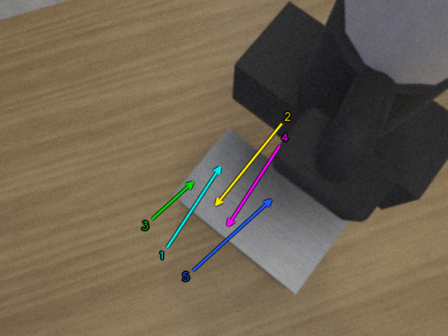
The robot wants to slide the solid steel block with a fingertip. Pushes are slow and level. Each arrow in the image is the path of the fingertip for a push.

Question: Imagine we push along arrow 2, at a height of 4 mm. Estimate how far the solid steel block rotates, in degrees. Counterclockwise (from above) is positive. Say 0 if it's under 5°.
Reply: 22
